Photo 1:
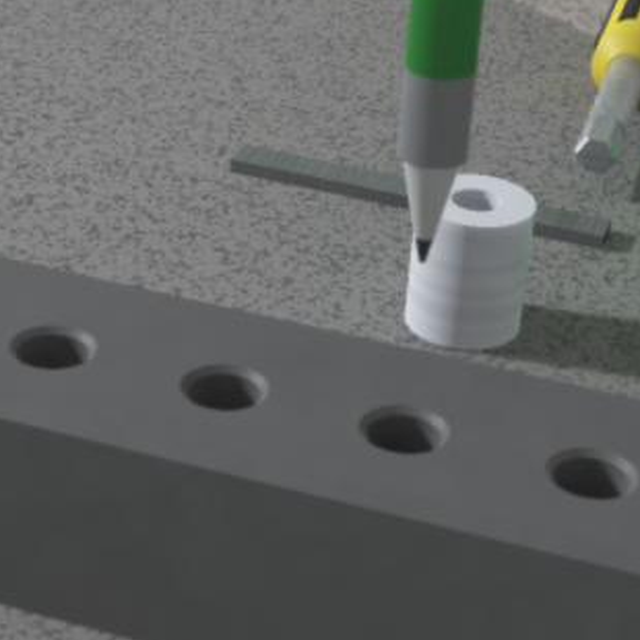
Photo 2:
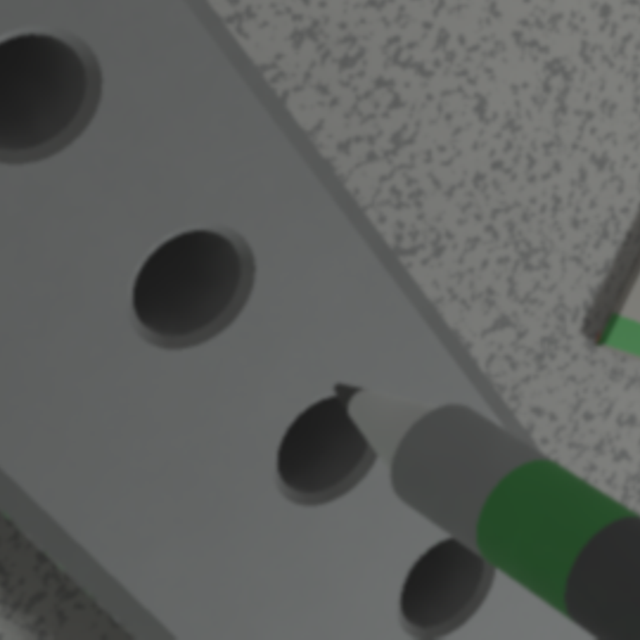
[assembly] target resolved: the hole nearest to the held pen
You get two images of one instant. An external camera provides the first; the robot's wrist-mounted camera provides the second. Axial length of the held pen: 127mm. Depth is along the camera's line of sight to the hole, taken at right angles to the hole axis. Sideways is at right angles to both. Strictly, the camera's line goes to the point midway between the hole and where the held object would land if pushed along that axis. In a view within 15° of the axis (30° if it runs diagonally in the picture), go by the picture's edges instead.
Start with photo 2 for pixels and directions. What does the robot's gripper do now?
It's lined up and straight, so guide it straight in.
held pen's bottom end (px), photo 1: (422, 261)
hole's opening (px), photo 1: (404, 429)
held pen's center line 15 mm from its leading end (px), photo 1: (434, 136)
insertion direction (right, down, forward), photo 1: [-0.06, 0.83, 0.55]
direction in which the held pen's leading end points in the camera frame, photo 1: [-0.05, 0.83, 0.55]
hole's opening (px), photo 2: (192, 286)
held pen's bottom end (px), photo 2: (338, 387)
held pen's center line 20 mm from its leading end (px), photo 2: (497, 495)
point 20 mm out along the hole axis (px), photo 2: (326, 376)
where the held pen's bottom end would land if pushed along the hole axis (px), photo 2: (190, 287)
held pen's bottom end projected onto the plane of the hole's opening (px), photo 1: (404, 428)
